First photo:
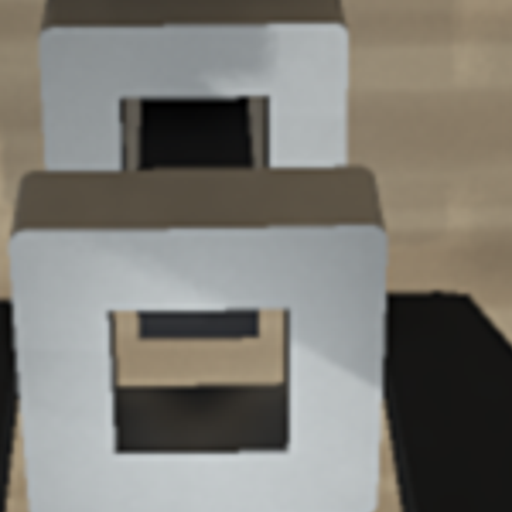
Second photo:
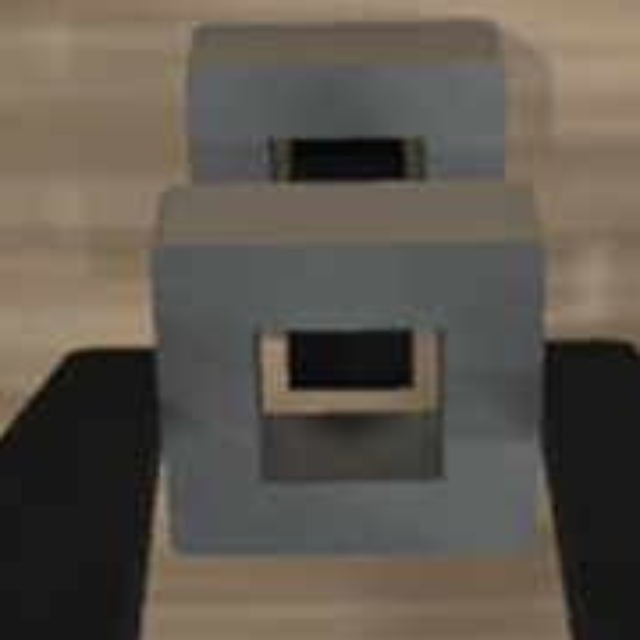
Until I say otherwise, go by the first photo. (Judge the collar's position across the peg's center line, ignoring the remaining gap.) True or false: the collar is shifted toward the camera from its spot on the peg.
False
